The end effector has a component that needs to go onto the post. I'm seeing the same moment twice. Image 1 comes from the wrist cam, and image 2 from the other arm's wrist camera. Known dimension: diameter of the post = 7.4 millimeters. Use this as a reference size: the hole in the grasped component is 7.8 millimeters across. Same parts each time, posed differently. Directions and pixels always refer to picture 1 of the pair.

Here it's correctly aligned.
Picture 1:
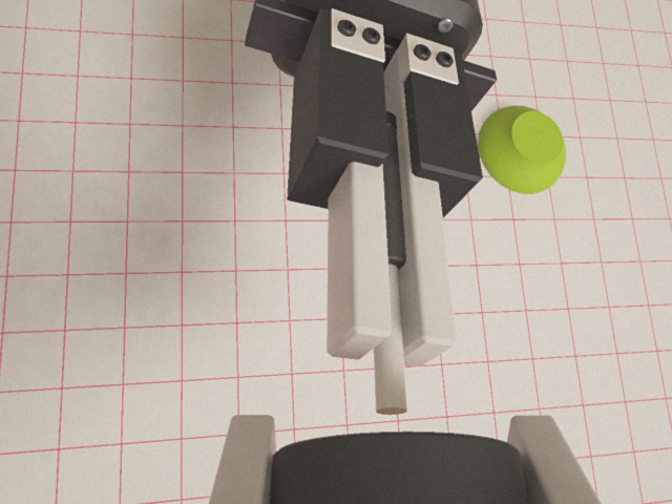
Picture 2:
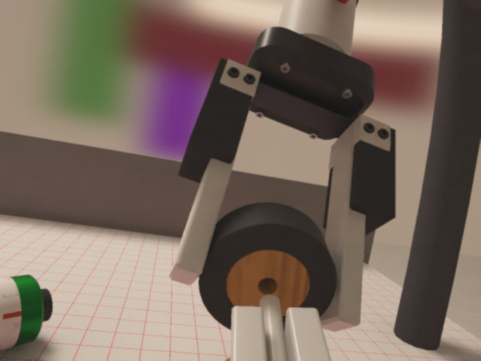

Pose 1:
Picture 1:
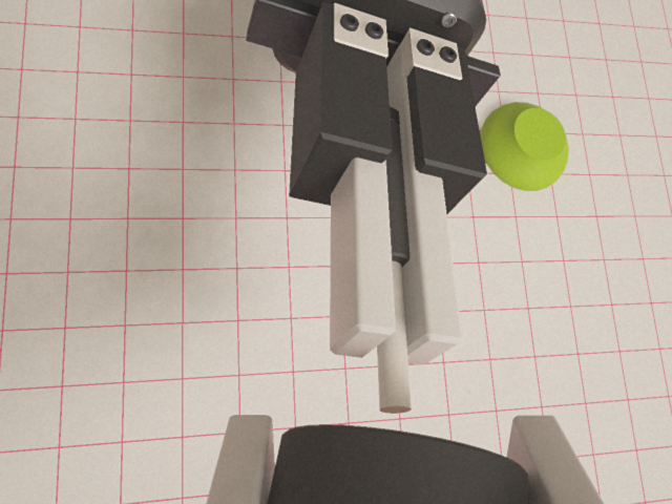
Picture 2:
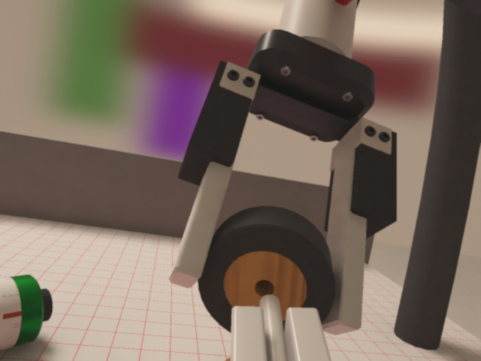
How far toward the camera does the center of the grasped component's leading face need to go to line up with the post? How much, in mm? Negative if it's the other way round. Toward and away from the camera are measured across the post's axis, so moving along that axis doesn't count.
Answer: 1.6
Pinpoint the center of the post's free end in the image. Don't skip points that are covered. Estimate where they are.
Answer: (395, 409)
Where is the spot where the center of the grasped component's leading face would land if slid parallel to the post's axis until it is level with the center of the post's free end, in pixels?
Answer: (397, 411)
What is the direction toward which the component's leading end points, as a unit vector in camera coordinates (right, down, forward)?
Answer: [0.16, -0.86, 0.48]

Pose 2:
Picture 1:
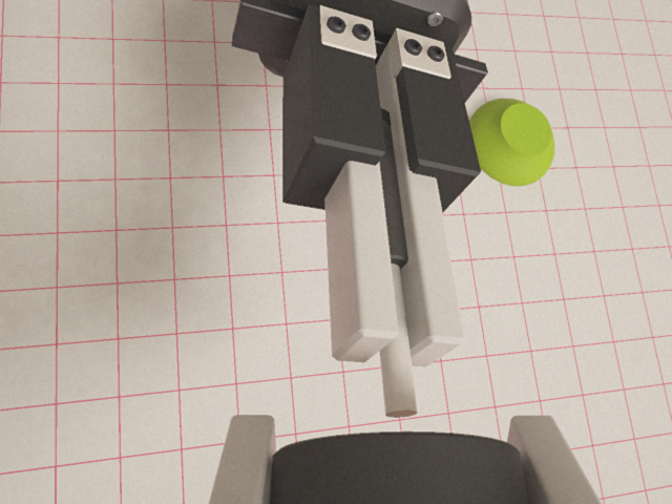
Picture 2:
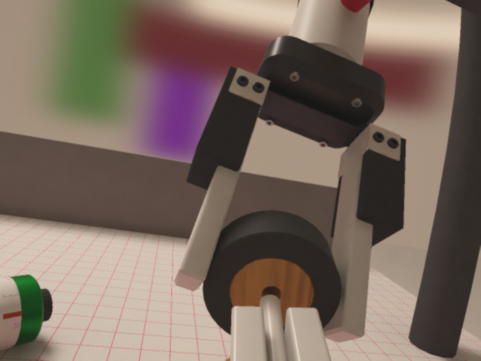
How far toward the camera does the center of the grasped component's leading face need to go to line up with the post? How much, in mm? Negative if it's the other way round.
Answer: 1.9
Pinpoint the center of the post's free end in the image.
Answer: (401, 414)
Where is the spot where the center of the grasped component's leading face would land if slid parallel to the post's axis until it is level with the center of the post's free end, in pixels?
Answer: (389, 416)
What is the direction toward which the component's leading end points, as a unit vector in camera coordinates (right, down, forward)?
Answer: [0.00, -0.87, 0.50]
